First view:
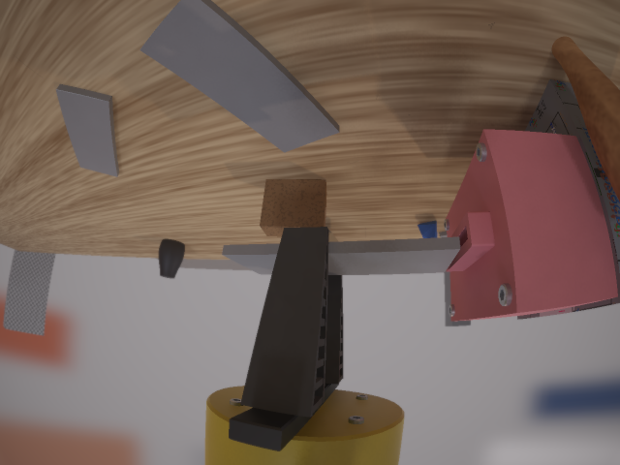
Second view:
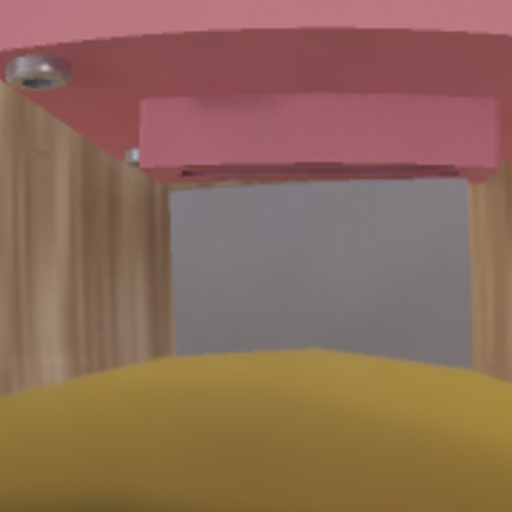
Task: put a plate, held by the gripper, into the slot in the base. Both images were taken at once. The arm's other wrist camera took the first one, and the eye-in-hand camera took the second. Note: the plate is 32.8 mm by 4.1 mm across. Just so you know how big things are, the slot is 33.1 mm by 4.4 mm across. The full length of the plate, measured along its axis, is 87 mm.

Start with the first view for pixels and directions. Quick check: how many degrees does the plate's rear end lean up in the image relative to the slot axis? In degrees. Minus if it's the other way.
-0.5

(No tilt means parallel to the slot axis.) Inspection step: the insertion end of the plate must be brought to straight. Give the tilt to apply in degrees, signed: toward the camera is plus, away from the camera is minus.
-2.0°

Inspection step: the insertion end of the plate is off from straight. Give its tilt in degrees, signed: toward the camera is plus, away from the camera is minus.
2.0°

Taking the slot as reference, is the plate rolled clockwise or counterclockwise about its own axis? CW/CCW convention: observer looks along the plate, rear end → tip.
counterclockwise

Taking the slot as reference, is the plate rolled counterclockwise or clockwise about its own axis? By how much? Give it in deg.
counterclockwise, 2.2 deg

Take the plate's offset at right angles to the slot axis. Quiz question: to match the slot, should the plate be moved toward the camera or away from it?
Away from it

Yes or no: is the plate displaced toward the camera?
Yes

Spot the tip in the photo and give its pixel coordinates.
[451, 257]

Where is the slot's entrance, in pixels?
[455, 246]

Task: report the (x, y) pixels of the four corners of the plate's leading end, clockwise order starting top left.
[459, 236], [460, 248], [444, 272], [444, 263]

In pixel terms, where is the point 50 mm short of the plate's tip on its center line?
[322, 261]

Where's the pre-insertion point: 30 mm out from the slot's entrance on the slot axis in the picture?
[378, 248]

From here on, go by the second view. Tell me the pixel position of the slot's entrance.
[319, 171]

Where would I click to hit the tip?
[317, 183]

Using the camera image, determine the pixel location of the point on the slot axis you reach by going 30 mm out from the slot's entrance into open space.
[319, 425]

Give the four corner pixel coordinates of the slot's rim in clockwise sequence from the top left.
[175, 171], [464, 171], [458, 178], [182, 177]

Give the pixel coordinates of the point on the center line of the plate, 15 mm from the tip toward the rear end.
[322, 316]

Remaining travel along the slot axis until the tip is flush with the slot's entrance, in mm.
2.1 mm

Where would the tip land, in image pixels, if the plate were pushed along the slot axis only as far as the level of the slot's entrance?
[317, 165]

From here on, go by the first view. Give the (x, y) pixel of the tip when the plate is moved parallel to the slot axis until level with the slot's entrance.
[456, 257]
